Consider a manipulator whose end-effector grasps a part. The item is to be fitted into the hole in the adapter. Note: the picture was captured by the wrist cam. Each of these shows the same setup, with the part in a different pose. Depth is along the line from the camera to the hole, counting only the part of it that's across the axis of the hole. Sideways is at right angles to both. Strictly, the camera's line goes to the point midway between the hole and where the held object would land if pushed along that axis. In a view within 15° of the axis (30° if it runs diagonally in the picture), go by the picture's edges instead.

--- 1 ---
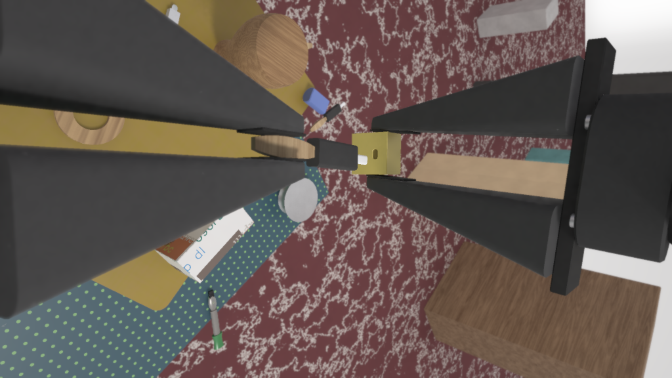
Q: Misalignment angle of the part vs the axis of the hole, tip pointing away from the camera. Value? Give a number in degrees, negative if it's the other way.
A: -1
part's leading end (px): (365, 160)

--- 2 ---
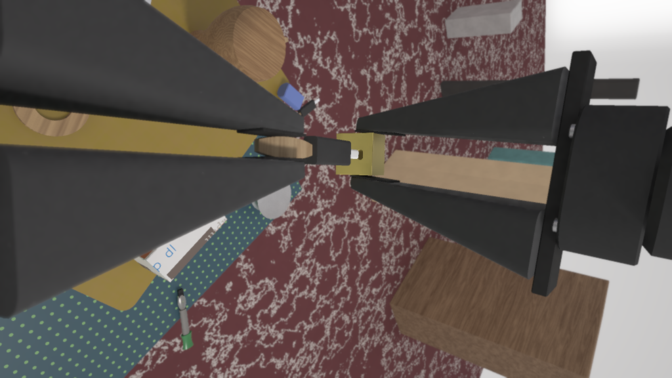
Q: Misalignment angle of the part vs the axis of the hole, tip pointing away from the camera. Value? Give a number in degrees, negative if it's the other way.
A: 0
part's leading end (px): (356, 154)

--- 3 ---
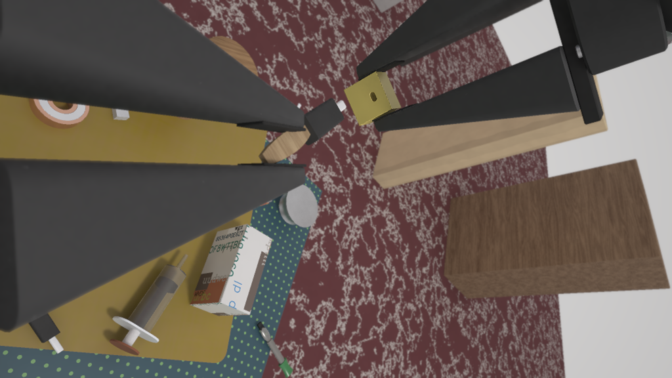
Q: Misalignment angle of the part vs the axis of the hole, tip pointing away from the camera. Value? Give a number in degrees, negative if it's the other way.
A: 3
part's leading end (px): (342, 104)

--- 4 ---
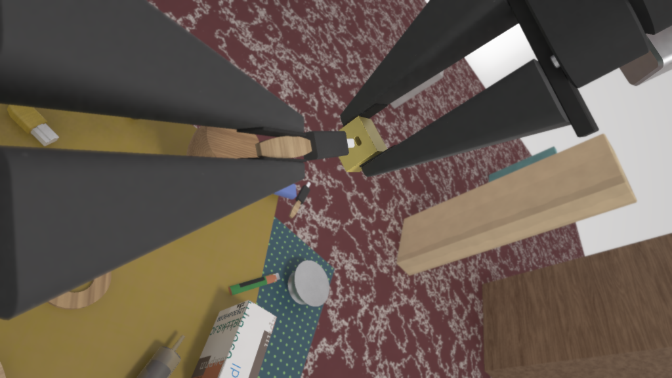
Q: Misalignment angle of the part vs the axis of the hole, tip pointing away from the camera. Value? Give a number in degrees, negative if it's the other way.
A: 3
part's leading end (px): (352, 142)

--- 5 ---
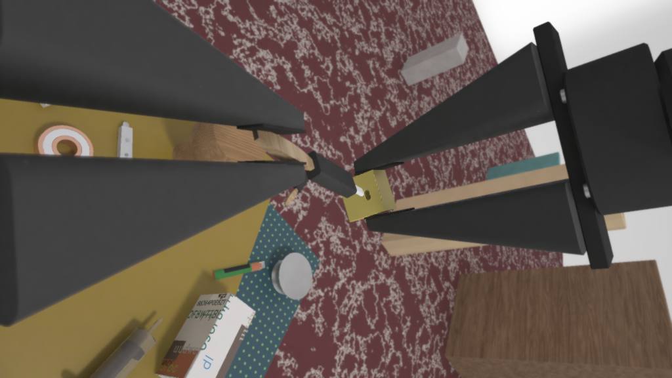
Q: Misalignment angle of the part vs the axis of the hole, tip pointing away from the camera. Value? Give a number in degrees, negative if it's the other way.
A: -2
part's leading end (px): (361, 192)

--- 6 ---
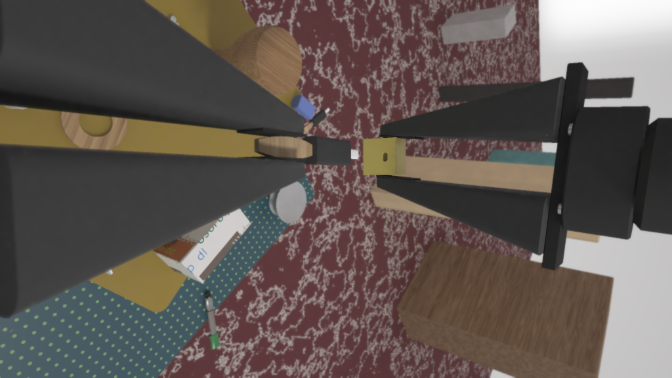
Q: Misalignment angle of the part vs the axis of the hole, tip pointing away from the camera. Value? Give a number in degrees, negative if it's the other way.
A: 0
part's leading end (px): (356, 154)

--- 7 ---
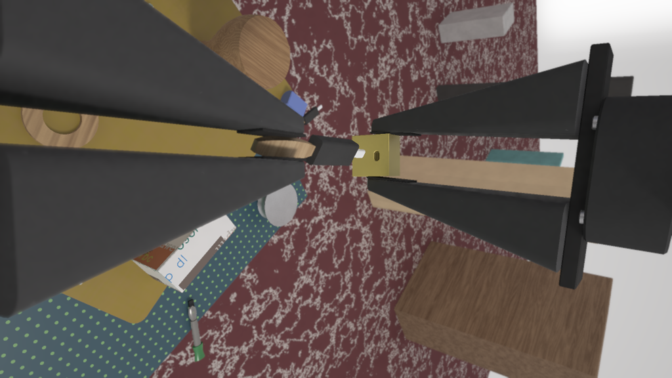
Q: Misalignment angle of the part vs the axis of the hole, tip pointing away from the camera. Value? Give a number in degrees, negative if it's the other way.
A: -4
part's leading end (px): (362, 153)

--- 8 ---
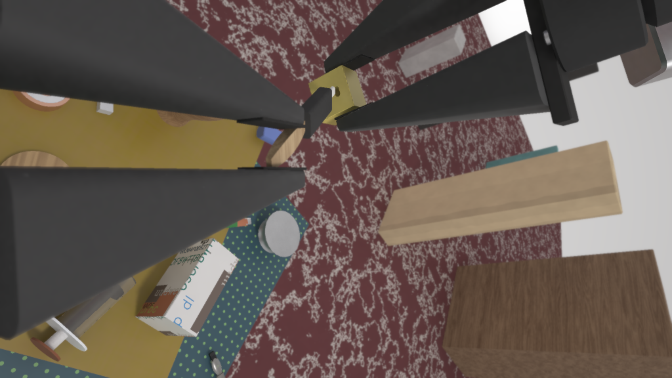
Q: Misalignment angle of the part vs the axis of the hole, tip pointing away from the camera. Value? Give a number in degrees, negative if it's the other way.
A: 22
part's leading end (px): (332, 90)
